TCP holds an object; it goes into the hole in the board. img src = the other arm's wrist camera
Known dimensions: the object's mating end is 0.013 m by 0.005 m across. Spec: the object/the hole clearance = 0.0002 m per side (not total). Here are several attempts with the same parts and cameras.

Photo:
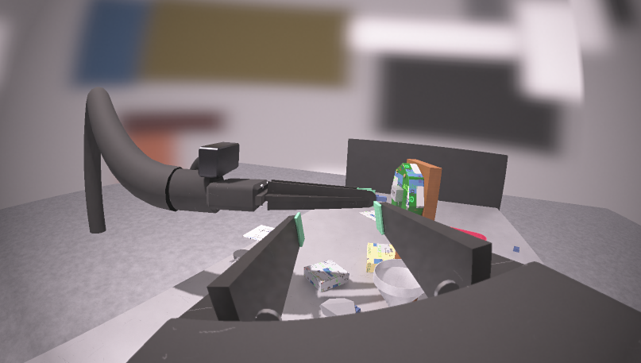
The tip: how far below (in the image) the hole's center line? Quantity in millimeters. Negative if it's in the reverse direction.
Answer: 7.0
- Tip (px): (386, 199)
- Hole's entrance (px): (393, 193)
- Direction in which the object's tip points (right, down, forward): [0.99, 0.08, -0.13]

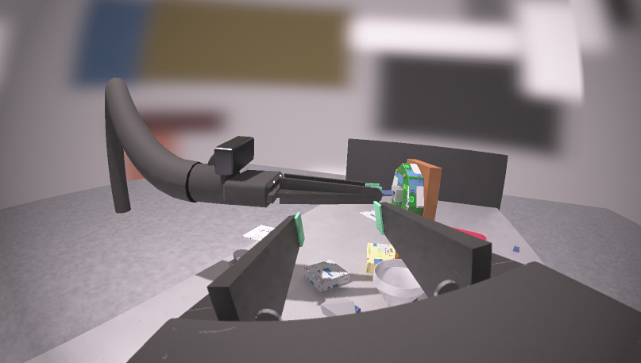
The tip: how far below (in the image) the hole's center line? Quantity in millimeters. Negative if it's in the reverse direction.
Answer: 0.0
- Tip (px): (392, 193)
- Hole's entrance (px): (393, 193)
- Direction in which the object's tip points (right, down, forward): [1.00, -0.03, 0.01]

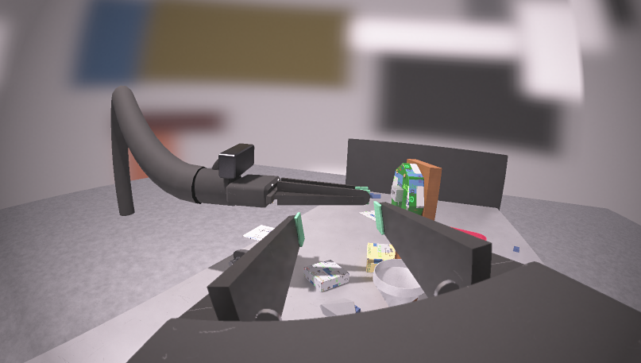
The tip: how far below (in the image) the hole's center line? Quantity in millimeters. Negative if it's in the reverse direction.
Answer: 4.9
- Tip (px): (379, 196)
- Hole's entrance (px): (393, 193)
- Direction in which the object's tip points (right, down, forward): [1.00, 0.05, 0.02]

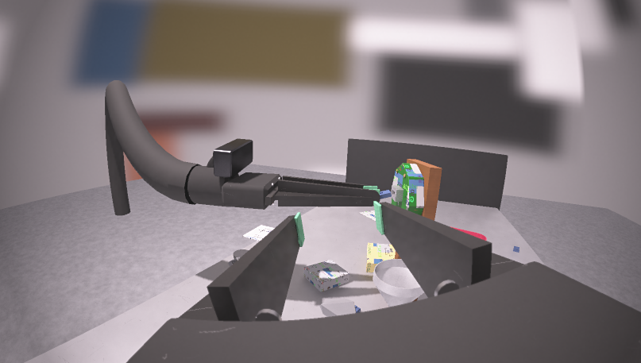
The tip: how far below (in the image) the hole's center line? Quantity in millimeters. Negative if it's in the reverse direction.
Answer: 0.0
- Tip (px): (390, 193)
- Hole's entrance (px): (393, 193)
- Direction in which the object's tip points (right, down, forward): [0.97, -0.23, -0.04]

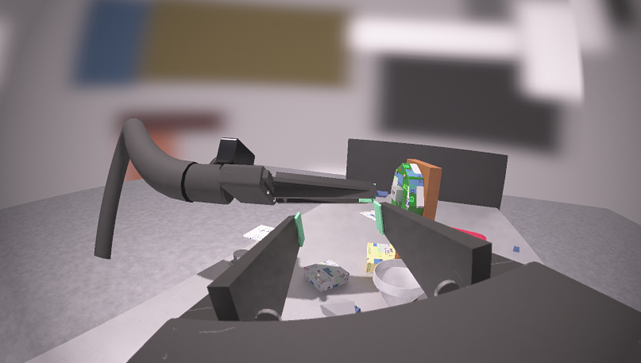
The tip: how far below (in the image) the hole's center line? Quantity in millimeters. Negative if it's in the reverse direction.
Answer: 2.3
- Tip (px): (386, 194)
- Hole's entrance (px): (393, 193)
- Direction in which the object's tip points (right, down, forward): [1.00, 0.09, 0.00]

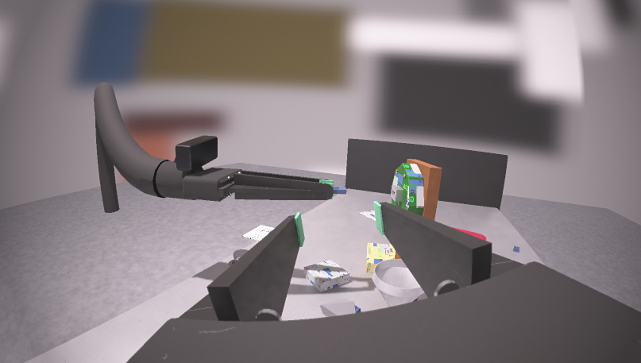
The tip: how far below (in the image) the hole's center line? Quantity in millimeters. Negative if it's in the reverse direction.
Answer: 0.0
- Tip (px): (346, 190)
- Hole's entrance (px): (393, 193)
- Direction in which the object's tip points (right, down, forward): [1.00, 0.05, 0.02]
